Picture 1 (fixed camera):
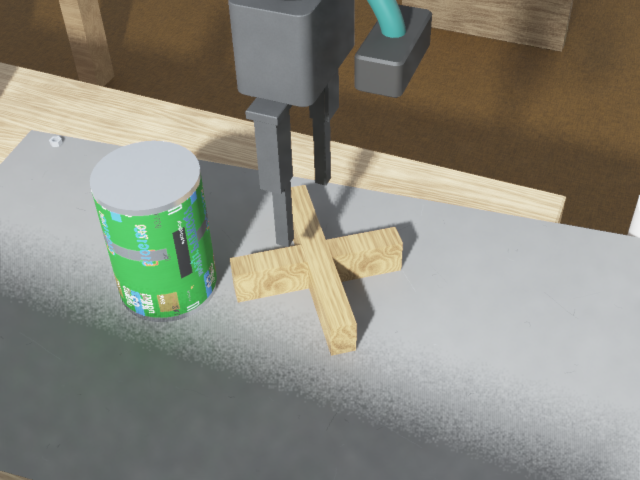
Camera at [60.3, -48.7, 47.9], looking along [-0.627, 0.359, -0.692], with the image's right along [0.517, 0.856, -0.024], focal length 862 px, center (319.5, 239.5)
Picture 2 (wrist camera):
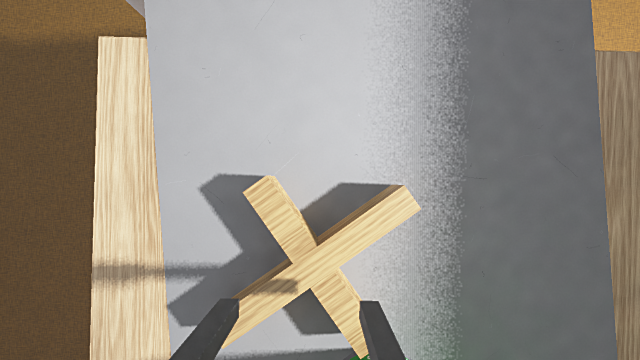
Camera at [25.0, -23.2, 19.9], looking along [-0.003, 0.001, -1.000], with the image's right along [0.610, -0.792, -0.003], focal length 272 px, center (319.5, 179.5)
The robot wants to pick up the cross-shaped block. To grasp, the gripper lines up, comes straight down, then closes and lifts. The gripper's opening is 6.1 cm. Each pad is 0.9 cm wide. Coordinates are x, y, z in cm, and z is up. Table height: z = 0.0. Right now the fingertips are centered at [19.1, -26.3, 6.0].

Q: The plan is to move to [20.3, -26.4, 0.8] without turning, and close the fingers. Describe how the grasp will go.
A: It's held firmly, and lifts cleanly.

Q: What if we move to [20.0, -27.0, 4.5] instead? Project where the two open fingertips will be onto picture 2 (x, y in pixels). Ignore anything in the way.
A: [265, 289] and [372, 291]

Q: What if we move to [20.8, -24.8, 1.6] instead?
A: [256, 243] and [346, 244]
